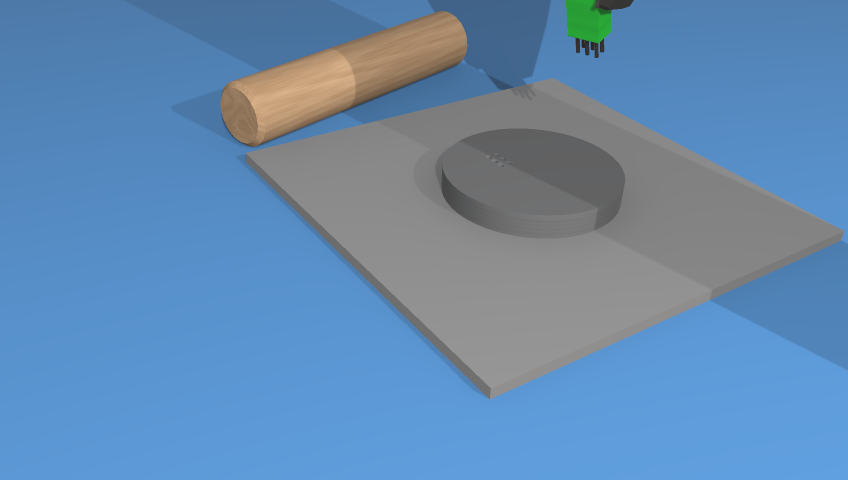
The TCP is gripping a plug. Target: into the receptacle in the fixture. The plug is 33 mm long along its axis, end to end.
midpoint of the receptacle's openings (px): (498, 160)
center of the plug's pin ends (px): (590, 51)
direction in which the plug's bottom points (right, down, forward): [0.15, 0.73, 0.67]
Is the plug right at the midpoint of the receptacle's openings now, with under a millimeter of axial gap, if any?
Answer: no
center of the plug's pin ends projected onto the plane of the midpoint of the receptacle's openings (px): (573, 163)
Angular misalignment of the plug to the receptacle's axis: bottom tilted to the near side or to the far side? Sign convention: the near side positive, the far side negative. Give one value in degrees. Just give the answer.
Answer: -11.4
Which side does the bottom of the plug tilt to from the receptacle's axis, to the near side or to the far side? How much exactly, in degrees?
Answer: 11.4° to the far side
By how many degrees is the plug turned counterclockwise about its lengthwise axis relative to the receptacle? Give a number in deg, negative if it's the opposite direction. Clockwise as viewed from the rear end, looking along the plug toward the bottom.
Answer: 16.8
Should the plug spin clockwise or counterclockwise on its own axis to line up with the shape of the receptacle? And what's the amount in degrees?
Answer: 16.8° clockwise
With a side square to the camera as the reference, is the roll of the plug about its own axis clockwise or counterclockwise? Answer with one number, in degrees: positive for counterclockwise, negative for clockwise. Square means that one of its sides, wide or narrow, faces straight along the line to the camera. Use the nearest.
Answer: -32.1
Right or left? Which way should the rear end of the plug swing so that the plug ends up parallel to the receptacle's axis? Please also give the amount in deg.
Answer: 9.3° right
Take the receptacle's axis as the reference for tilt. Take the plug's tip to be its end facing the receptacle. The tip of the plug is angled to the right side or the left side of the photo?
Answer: It is angled to the right side.
